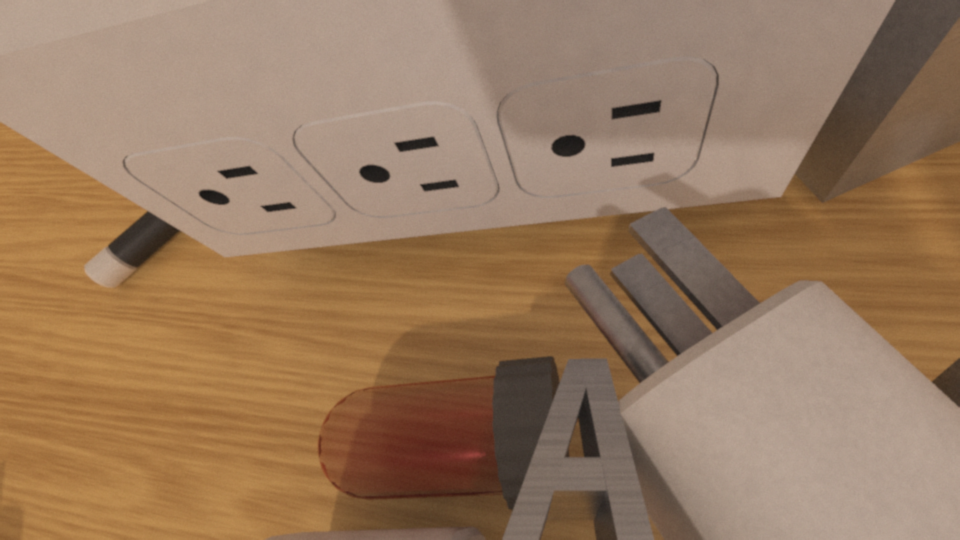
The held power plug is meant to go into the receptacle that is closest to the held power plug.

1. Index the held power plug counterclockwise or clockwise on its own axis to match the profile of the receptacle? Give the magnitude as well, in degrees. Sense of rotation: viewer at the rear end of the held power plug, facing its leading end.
counterclockwise, 14°
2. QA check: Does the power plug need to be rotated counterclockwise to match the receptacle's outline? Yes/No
Yes
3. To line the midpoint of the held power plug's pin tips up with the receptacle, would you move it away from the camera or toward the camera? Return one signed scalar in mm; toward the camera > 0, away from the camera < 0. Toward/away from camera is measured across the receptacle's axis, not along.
0.2
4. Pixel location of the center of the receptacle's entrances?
(602, 141)
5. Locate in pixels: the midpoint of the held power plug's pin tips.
(607, 255)
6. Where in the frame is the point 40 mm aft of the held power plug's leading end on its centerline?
(822, 510)
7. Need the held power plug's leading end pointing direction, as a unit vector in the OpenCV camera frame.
[-0.50, -0.74, 0.45]
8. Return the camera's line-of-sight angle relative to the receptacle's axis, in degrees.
51°
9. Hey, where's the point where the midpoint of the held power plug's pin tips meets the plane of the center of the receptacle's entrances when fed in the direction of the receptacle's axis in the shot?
(595, 143)
